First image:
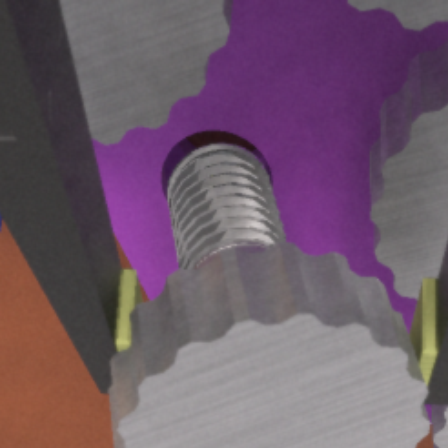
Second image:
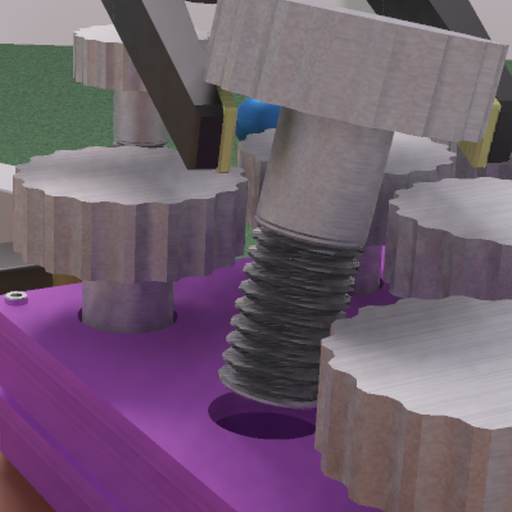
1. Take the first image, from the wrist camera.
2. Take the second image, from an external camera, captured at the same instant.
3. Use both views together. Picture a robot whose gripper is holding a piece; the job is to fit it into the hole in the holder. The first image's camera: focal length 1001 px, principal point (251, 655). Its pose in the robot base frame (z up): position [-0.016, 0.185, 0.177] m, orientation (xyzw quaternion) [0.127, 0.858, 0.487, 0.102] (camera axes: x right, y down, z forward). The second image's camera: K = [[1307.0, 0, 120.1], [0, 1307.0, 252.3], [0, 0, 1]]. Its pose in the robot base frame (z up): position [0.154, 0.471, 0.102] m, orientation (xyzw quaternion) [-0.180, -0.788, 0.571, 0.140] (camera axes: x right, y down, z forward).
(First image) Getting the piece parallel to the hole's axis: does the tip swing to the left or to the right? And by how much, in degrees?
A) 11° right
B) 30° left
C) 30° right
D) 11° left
A
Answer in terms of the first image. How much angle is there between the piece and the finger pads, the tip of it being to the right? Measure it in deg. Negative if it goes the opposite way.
-11
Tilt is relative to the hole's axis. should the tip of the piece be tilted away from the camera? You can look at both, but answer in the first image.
no
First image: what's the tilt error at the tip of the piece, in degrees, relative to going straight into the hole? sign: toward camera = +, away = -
-4°
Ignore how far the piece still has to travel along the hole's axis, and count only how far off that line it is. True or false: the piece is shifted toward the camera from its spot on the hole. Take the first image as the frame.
True
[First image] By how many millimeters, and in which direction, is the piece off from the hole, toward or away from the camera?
1 mm toward the camera
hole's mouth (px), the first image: (217, 183)
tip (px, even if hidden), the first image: (218, 191)
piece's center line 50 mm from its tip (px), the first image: (257, 371)
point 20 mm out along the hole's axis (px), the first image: (209, 253)
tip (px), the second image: (271, 390)
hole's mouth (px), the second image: (268, 413)
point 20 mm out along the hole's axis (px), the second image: (274, 307)
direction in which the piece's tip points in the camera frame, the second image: [-0.20, 0.95, 0.23]
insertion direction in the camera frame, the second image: [-0.02, 0.95, 0.31]
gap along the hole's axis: 4 mm
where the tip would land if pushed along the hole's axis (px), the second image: (270, 410)
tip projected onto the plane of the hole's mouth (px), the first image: (219, 178)
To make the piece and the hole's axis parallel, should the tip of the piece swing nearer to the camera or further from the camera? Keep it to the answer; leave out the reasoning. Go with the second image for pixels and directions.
further
